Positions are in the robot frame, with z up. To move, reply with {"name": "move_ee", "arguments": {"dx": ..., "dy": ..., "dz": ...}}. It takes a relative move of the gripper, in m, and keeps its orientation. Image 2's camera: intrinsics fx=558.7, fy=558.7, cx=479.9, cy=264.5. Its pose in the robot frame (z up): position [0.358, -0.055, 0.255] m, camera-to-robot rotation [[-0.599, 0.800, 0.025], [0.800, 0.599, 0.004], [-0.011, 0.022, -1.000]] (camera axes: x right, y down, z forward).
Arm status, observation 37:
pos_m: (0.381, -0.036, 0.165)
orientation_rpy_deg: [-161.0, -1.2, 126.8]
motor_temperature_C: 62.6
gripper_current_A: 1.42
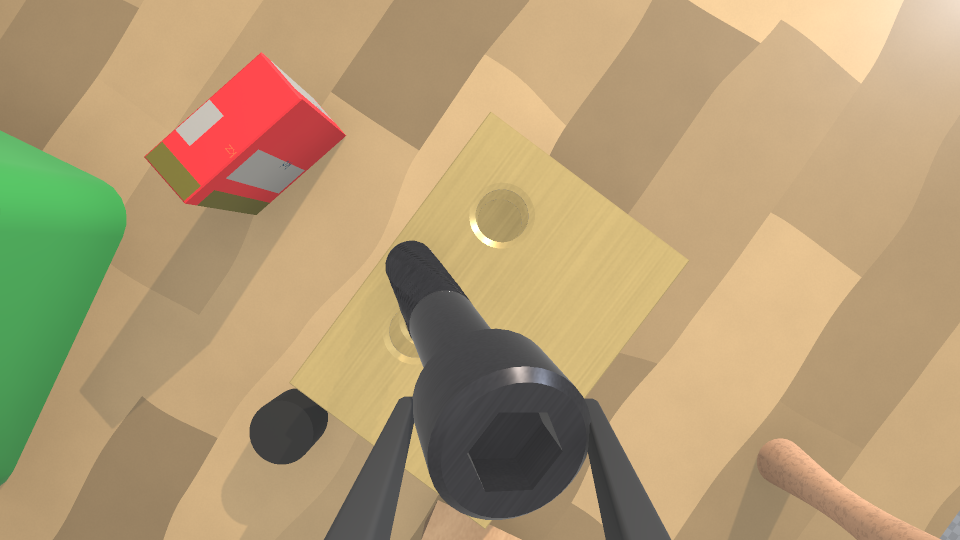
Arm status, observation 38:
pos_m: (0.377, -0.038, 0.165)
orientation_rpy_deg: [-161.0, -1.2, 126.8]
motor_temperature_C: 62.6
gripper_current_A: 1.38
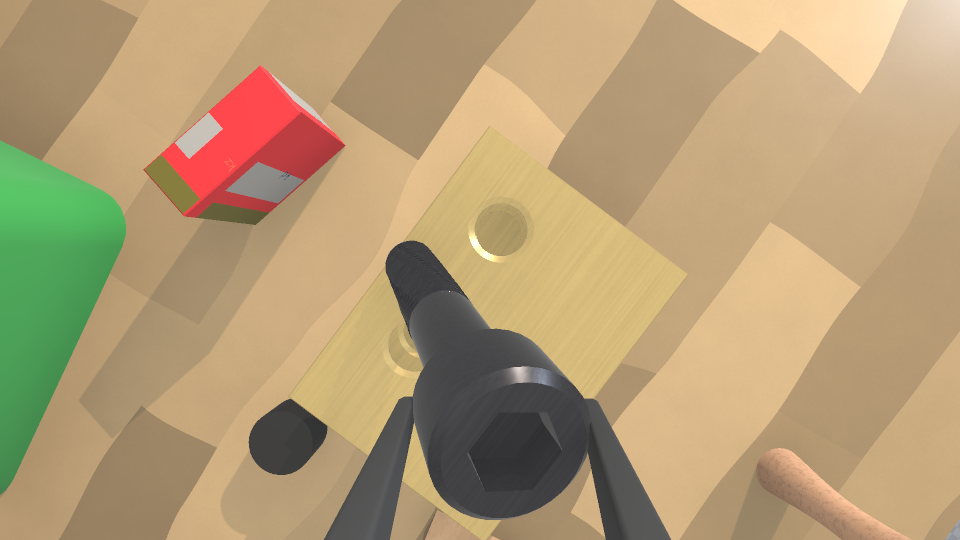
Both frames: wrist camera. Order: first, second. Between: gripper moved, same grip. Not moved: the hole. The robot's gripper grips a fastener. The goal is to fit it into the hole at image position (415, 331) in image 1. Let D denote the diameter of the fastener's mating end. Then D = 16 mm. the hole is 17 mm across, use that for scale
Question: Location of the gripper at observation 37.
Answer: (0.381, -0.036, 0.165)
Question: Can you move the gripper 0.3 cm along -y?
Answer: {"name": "move_ee", "arguments": {"dx": 0.000, "dy": -0.003, "dz": 0.000}}
